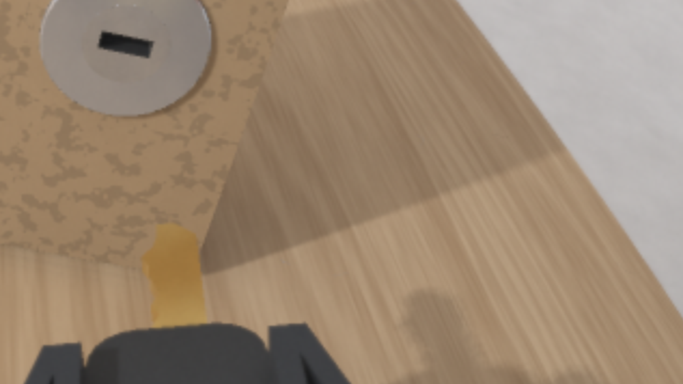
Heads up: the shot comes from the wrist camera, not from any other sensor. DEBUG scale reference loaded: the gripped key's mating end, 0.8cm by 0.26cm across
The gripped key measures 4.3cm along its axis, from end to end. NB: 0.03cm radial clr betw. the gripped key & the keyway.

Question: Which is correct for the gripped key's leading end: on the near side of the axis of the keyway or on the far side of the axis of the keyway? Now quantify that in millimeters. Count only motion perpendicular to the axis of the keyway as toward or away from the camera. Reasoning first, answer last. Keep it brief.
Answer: Tip at (165, 231), keyway at (125, 44)
Gap along the axis ≈ 35.4 mm
Pushed straight in, it lands at (155, 97)
Its miss has a component of 54.7 px to the far side
Scale that way ≈ 5.4 px/mm
Offset = 54.7 / 5.4 = 10.1 mm
So: far side, 10.1 mm

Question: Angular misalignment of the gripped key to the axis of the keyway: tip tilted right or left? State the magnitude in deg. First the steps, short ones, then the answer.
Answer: Tip at (165, 231)
20 mm back along its center line: (173, 326)
If it were straight, that would be at (173, 332)
The difference has a component of 1.0 px right
At about 8.23 px/mm, that's 1.0 / 8.23 = 0.1 mm
Its back end leans asin(0.1 / 20) = 0° that way
So: 0°

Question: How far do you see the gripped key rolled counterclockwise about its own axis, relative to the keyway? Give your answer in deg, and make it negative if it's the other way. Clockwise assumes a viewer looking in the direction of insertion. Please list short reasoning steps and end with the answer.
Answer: Across its tip, its midline runs from (157, 232) to (174, 230)
Matched to the keyway, that would run from (157, 229) to (174, 233)
So it's rolled about 19° counterclockwise
So: 19

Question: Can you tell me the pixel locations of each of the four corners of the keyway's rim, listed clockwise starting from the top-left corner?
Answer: (101, 30), (154, 41), (149, 58), (97, 47)

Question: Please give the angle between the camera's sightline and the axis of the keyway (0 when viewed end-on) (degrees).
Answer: 28°

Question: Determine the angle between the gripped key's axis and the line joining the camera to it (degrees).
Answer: 36°

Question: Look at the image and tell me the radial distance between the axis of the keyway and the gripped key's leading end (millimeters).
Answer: 11.0 mm
